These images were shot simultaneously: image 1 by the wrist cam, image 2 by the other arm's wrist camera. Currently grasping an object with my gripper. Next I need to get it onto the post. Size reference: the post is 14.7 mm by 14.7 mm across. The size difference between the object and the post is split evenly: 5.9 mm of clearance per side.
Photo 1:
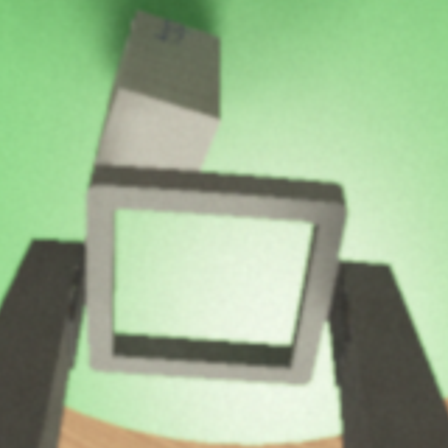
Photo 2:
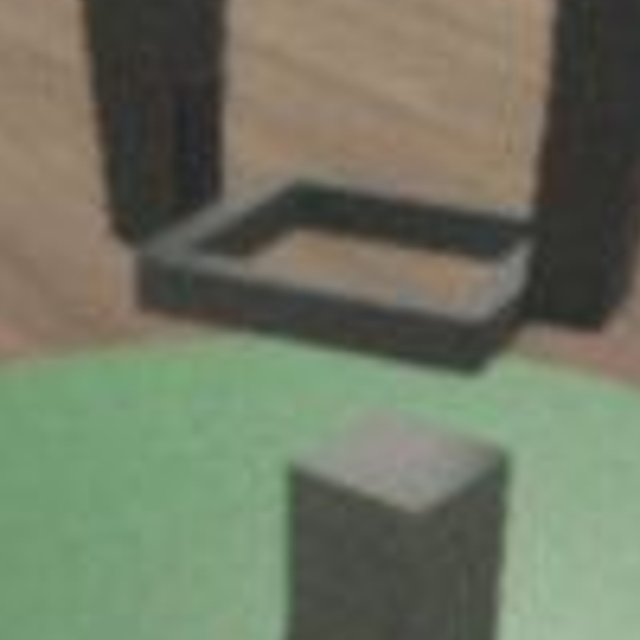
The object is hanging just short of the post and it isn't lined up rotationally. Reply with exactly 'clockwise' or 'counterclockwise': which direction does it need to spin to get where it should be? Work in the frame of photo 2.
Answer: clockwise
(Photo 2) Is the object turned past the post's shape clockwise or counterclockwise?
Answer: counterclockwise
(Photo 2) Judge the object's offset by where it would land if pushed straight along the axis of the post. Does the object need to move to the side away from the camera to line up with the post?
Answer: No
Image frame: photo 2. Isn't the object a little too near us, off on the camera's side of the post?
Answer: No
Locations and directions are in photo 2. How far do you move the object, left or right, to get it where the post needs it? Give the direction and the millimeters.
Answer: 3.5 mm right
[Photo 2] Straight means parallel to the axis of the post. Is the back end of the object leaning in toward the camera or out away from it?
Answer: away
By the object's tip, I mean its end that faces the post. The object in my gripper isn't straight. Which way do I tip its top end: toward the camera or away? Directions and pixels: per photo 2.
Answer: Toward the camera.
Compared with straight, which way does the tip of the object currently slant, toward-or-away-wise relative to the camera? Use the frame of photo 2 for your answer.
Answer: Toward the camera
